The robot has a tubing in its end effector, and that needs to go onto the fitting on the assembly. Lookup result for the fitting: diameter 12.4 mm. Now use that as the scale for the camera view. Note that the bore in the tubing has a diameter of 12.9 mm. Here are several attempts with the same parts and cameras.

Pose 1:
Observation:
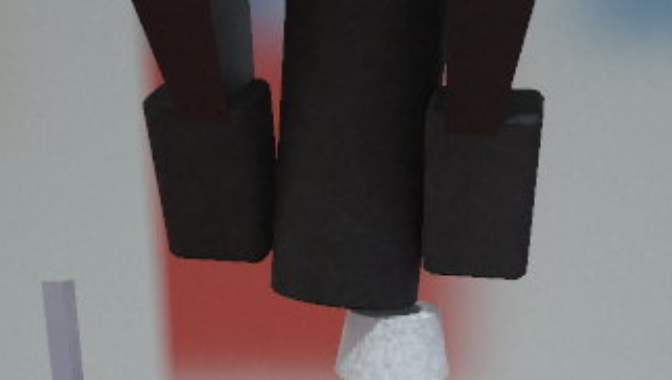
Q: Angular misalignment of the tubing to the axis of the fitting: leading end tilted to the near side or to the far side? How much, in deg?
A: Near side, 3 deg
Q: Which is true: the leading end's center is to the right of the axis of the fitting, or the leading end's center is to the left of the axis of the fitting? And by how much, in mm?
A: Left, 5 mm
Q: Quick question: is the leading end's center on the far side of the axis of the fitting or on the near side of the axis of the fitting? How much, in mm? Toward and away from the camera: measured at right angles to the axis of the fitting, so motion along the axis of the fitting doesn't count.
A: Far side, 1 mm
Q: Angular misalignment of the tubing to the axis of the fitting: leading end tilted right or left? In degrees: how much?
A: Left, 4 deg
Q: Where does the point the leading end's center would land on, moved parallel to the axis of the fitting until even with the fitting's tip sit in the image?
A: x=344, y=303
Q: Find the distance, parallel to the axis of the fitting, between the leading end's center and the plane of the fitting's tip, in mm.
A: 1 mm

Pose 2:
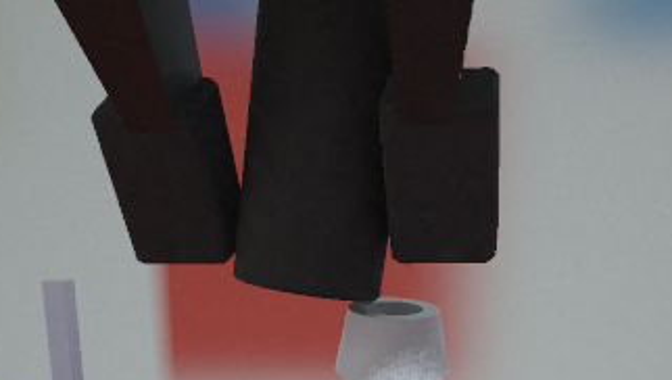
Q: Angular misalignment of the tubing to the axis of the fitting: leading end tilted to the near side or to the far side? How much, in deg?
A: Near side, 7 deg
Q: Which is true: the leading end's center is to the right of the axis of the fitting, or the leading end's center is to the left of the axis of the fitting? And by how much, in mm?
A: Left, 9 mm
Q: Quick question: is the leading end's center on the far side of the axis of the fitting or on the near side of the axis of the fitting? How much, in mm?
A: Far side, 2 mm
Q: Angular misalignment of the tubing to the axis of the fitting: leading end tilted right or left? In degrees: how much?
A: Left, 7 deg
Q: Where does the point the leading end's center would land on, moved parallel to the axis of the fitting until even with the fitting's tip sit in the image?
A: x=307, y=302
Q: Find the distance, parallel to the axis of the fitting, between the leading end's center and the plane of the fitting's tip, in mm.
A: 1 mm

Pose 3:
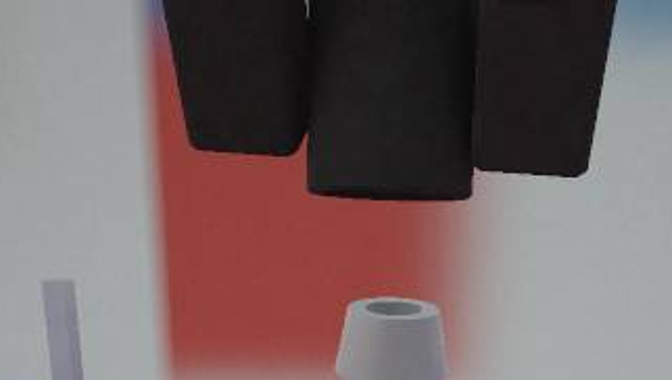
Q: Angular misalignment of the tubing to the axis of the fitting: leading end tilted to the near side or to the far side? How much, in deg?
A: Near side, 10 deg
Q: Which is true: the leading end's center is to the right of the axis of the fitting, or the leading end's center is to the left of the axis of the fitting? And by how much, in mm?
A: Left, 1 mm
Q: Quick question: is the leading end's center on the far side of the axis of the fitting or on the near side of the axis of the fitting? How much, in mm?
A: Near side, 5 mm
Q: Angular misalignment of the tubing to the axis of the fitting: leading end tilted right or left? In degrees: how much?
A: 0 deg
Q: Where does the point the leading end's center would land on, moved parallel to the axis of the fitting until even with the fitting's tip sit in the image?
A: x=385, y=319
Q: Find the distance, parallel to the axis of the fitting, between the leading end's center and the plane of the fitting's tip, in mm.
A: 12 mm

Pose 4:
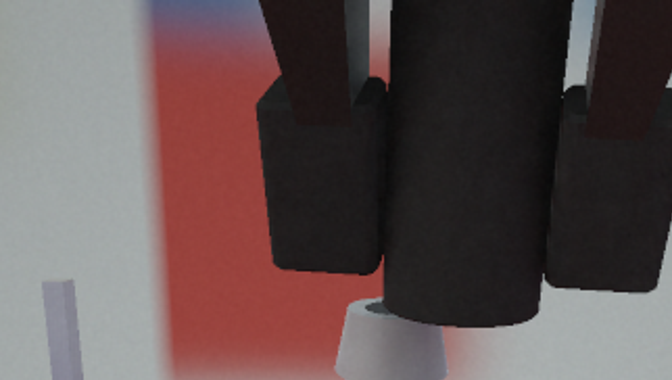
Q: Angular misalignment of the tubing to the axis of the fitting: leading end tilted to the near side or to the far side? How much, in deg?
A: 0 deg
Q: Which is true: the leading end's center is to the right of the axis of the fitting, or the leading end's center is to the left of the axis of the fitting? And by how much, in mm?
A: Right, 7 mm
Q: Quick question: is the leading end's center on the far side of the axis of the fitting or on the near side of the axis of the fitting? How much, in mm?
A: Near side, 5 mm
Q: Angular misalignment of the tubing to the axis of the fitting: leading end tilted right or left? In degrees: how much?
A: 0 deg
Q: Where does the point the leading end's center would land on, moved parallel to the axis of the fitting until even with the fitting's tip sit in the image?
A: x=459, y=322
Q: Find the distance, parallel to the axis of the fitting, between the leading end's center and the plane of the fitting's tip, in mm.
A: 1 mm
